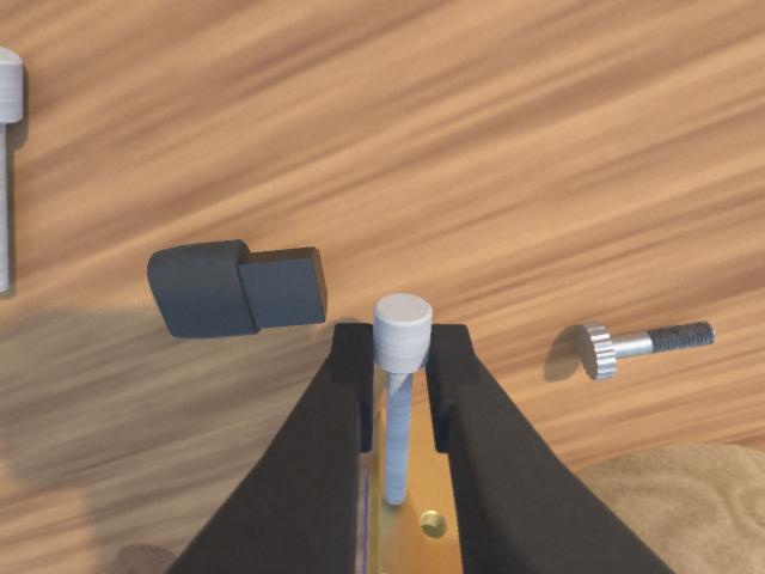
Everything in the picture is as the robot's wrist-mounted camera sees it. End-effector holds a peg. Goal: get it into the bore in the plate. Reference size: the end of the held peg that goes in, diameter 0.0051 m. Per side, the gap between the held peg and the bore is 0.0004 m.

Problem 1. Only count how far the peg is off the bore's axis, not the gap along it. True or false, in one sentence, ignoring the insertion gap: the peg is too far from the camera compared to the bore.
True, it is too far from the camera.
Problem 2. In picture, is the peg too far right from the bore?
No
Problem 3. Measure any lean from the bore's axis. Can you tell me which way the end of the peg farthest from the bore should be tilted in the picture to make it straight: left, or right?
Right
